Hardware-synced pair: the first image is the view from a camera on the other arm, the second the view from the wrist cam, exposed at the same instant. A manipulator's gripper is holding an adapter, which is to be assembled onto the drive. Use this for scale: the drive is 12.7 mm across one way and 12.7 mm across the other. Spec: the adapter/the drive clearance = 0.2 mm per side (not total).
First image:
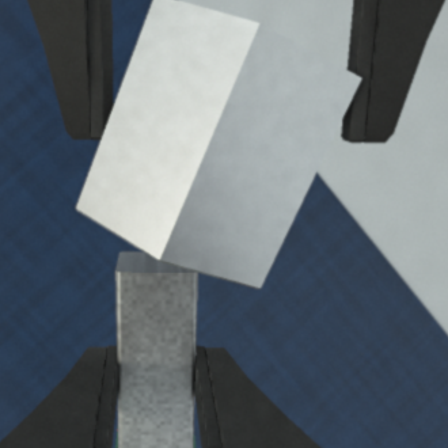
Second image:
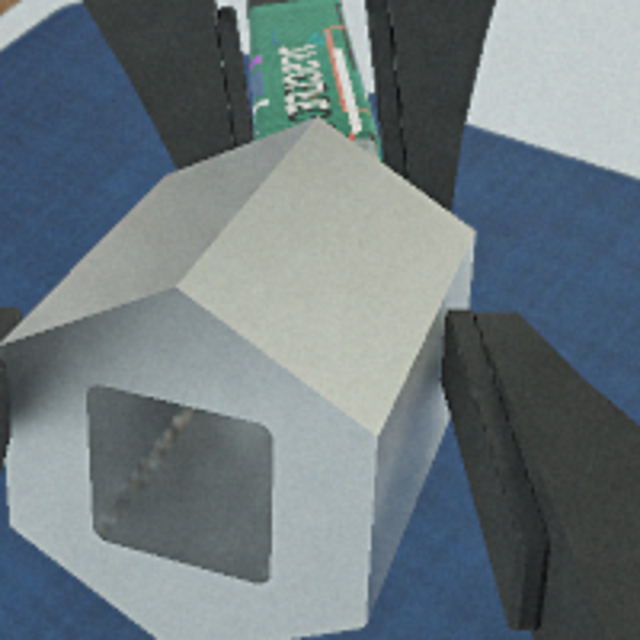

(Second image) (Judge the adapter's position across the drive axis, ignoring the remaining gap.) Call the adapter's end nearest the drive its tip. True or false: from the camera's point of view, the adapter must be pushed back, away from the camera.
True
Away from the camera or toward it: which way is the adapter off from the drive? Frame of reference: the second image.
toward
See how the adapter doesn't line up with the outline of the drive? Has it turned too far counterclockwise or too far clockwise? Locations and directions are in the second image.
clockwise
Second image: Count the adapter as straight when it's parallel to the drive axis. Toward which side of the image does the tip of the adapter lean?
Right
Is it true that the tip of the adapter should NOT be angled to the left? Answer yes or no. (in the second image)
no
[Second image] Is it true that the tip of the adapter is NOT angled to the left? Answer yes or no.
yes
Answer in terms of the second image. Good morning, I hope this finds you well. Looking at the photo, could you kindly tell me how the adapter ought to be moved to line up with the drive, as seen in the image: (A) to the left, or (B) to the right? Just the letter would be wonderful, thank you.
B
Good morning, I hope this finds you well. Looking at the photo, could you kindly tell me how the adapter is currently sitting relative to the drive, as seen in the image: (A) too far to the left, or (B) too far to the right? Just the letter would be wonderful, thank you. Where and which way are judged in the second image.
A
